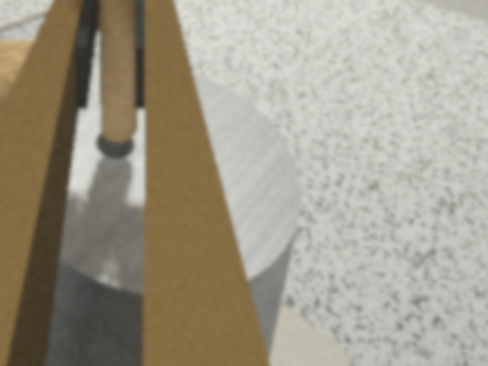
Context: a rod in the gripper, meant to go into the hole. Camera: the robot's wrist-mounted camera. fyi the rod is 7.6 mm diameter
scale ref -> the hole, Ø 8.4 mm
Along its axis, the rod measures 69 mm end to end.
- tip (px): (118, 130)
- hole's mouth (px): (115, 143)
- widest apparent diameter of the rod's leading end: 32 px
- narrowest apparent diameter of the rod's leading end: 23 px
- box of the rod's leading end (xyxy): [103, 119, 134, 142]
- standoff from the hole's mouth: 5.9 mm
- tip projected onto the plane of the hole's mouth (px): (115, 155)

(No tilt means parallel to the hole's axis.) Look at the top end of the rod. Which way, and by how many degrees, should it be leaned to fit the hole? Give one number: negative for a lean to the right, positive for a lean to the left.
-7°

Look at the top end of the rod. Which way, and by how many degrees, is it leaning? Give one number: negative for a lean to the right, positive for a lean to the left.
+7°

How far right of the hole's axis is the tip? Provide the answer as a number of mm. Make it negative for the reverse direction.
0.4

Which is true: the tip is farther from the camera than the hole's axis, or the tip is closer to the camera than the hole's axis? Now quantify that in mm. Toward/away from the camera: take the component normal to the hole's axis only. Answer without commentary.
closer, 3.3 mm
